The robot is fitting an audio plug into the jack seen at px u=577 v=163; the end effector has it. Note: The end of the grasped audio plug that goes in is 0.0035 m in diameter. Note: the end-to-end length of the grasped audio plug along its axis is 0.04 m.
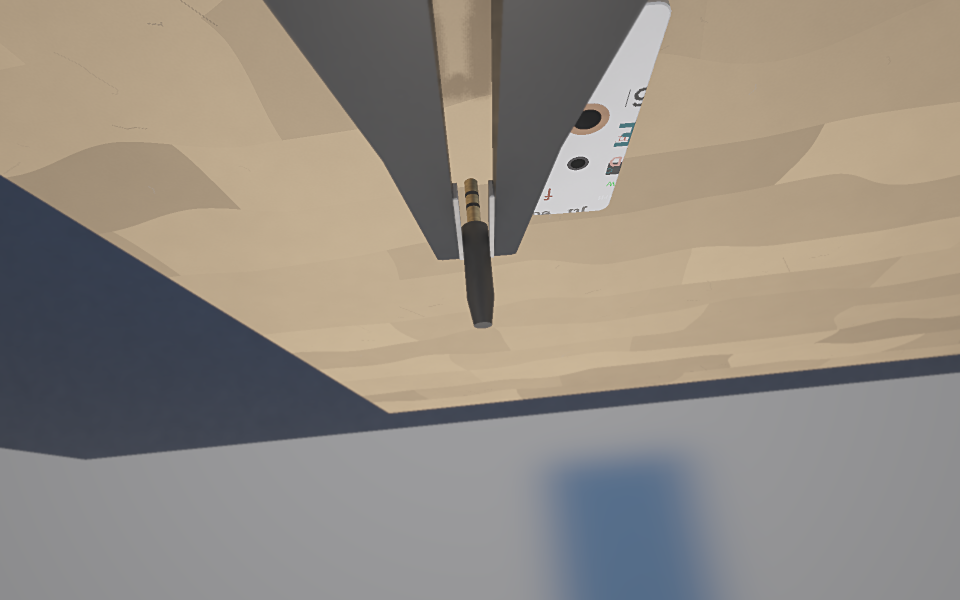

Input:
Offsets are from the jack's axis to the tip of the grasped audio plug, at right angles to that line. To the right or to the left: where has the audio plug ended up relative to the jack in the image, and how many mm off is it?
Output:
To the left, 29 mm
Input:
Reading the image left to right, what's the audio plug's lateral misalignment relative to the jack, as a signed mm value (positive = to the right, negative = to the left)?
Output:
-29 mm
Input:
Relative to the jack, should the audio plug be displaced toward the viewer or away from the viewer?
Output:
Away from the viewer
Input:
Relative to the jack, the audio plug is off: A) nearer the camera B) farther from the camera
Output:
A
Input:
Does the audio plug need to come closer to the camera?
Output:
No.
